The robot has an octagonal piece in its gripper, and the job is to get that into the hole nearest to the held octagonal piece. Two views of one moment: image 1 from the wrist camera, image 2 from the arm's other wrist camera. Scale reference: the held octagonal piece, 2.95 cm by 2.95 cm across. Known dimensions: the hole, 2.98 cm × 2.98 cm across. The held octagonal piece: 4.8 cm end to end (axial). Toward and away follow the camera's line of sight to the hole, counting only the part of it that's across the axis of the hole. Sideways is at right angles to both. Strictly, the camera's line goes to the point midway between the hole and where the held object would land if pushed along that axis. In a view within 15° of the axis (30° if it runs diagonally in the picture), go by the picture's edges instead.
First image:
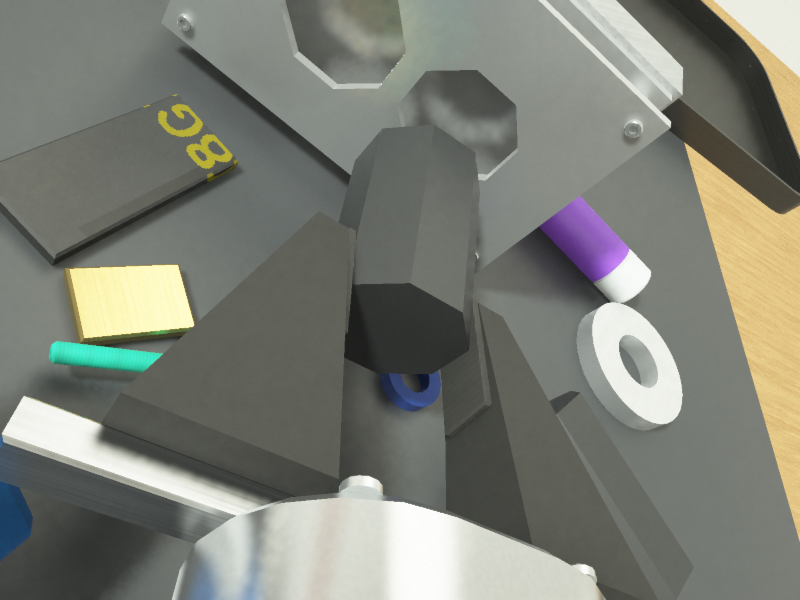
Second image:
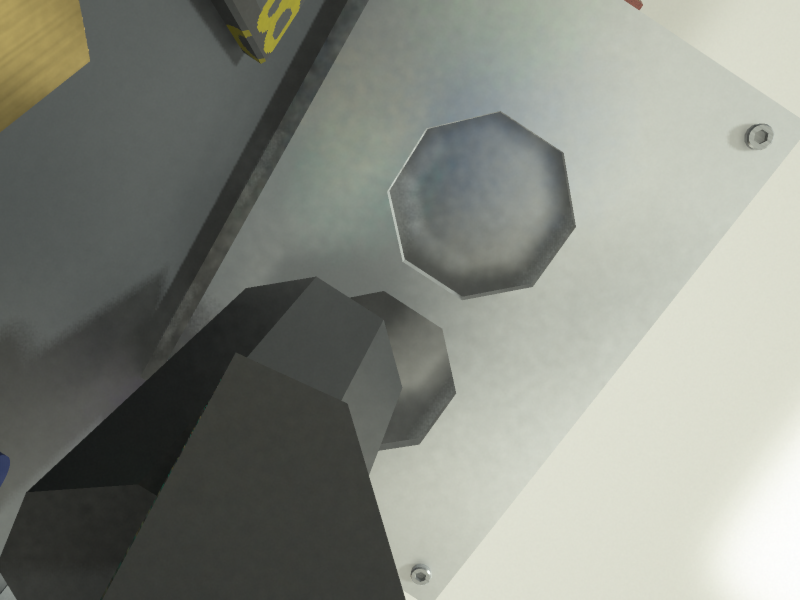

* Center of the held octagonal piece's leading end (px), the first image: [417, 176]
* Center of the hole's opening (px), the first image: [457, 128]
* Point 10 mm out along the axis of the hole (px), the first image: [447, 148]
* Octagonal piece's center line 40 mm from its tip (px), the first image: [397, 301]
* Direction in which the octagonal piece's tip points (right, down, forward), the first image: [0.12, -0.77, 0.63]
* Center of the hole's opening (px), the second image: [369, 375]
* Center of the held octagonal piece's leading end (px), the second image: [307, 364]
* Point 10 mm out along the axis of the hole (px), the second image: [359, 395]
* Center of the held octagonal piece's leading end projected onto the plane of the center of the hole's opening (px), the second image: [325, 342]
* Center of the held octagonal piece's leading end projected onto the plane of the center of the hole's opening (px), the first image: [431, 150]
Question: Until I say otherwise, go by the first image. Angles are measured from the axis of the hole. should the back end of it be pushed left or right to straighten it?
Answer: left
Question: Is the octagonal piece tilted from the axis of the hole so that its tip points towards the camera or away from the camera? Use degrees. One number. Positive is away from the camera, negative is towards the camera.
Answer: -1
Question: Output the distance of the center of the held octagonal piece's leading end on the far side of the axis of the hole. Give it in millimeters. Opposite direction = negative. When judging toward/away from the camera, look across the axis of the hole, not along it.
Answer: 9
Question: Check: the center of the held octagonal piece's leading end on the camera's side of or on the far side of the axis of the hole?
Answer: Far side
